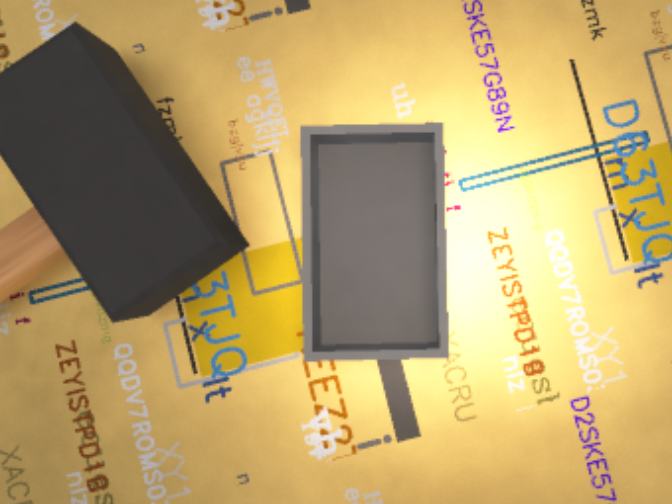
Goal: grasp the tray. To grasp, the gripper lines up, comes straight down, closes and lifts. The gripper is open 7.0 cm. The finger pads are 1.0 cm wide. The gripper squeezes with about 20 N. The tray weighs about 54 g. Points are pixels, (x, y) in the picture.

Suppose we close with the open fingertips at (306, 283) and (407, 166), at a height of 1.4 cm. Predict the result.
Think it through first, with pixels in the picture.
Way in: a finger hits the tray at (308, 292).
Answer: A finger hits the tray on the way in.
